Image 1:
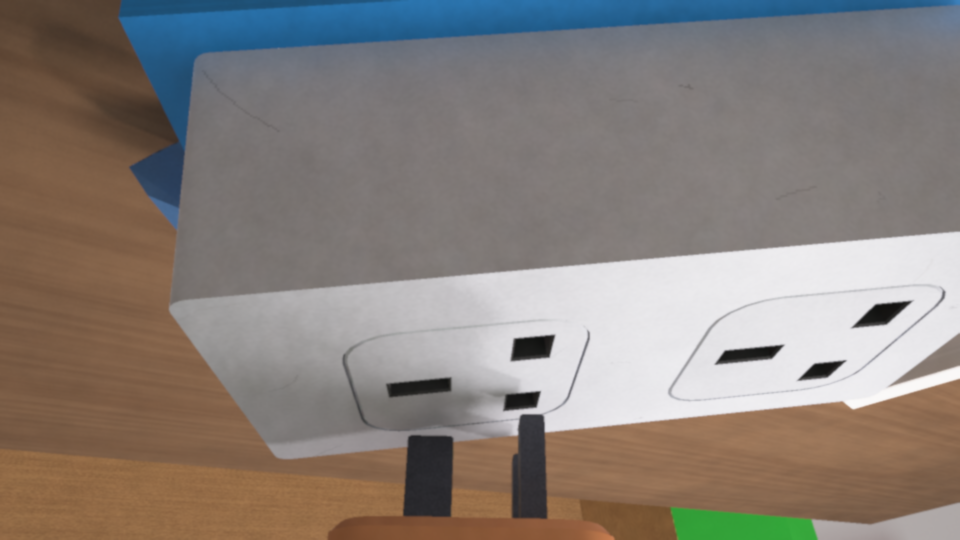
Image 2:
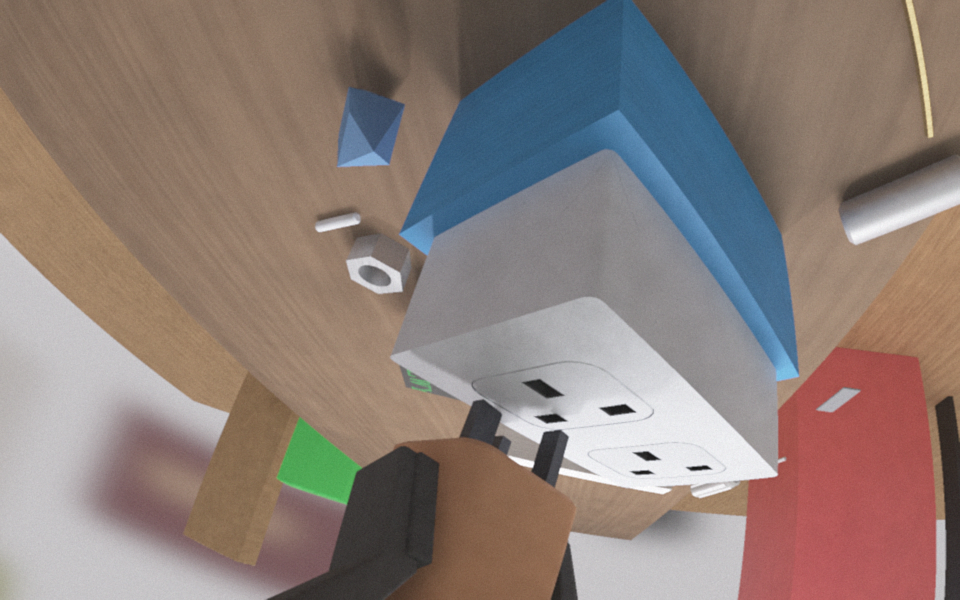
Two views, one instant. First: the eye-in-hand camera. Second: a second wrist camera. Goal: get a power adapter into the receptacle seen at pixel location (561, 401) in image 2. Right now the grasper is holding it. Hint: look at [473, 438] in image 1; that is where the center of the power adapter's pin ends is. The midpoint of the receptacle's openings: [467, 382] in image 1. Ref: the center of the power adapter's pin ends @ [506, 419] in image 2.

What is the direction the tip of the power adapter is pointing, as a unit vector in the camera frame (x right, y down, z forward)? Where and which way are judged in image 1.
[0.01, -0.86, 0.50]

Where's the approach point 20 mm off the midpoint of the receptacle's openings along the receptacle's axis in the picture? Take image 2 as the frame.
[547, 476]

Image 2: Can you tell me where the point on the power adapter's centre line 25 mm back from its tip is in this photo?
[477, 501]

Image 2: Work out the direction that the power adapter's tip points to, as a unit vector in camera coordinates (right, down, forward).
[0.32, -0.75, 0.58]

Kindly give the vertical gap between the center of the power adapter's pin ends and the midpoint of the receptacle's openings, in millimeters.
2.9 mm

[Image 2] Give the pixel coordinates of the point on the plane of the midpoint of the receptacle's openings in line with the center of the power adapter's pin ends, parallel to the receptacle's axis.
[508, 410]

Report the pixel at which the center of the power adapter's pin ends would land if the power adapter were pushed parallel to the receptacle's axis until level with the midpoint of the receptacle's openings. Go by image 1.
[471, 423]

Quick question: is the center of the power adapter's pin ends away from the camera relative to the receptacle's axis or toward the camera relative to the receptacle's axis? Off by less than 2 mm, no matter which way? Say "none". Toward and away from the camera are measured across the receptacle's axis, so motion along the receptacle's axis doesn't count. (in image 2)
away

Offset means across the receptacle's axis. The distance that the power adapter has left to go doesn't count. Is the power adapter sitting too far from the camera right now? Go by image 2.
Yes

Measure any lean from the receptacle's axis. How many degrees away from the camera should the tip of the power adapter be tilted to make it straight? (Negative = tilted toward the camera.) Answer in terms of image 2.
-5°

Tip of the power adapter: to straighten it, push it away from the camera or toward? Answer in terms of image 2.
Toward

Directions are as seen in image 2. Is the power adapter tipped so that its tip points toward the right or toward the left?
Its tip points toward the right.

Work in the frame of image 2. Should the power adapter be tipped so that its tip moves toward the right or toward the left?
Its tip should move toward the left.

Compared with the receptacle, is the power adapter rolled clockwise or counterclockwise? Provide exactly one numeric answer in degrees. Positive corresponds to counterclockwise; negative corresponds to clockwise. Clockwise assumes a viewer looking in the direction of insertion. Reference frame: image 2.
1

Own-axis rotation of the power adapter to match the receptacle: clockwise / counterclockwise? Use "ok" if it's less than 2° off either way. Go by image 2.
ok
